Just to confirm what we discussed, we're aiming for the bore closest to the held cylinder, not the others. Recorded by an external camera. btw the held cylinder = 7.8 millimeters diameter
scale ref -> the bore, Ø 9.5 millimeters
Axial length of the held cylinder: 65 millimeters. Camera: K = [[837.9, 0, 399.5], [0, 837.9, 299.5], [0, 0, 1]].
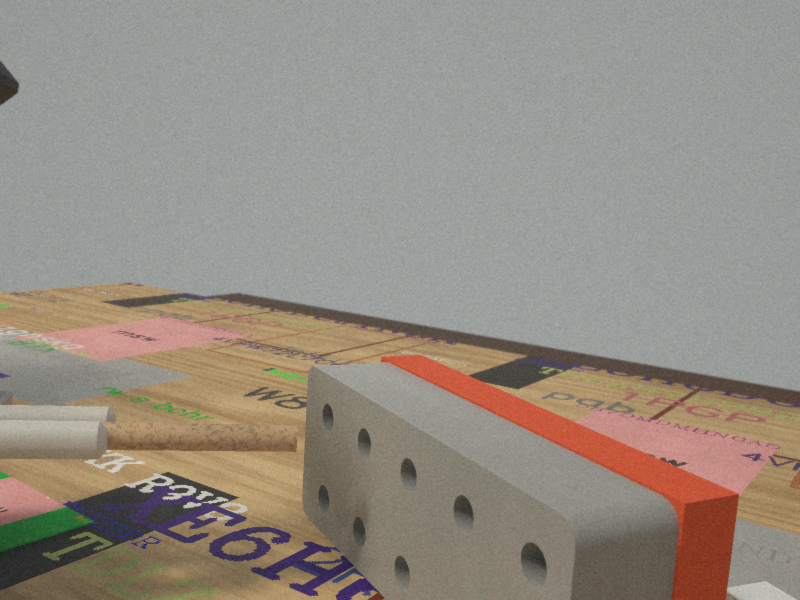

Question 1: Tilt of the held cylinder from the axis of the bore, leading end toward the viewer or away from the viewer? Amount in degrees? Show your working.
If it were straight, the held cylinder would be seen about 70° from end-on
It's seen about 85° from end-on
Its back end leans 85 - 70 = 15° away from the viewer, so its leading end points toward the viewer
So: 15 deg toward

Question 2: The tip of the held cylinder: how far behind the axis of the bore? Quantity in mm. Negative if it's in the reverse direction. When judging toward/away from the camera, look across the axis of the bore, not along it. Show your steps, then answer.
Leading end at (296, 438), bore at (364, 443)
Gap along the axis ≈ 23.4 mm
Pushed straight in, it lands at (368, 431)
Its miss has a component of 5.0 px toward the viewer
Scale that way ≈ 1.38 px/mm
Offset = 5.0 / 1.38 = 3.6 mm
So: -3.6

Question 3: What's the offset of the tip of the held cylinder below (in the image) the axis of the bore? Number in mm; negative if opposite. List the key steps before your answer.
Leading end at (296, 438), bore at (364, 443)
Gap along the axis ≈ 23.4 mm
Pushed straight in, it lands at (368, 431)
Its miss has a component of 11.5 px toward the top of the picture
Scale that way ≈ 3.28 px/mm
Offset = 11.5 / 3.28 = 3.5 mm
So: -3.5

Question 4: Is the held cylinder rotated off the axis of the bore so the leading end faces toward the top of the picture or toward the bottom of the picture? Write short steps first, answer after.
Leading end at (296, 438)
50 mm back along its center line: (118, 436)
If it were straight, that would be at (119, 455)
The difference has a component of 19.9 px toward the top of the picture
At about 3.69 px/mm, that's 19.9 / 3.69 = 5.4 mm
Its back end leans asin(5.4 / 50) = 6° that way, so its leading end points toward the bottom of the picture
So: Down

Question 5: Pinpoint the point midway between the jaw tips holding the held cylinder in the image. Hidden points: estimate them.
(110, 432)

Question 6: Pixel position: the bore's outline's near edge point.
(370, 443)

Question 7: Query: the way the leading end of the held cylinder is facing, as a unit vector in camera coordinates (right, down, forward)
[0.98, 0.05, 0.20]
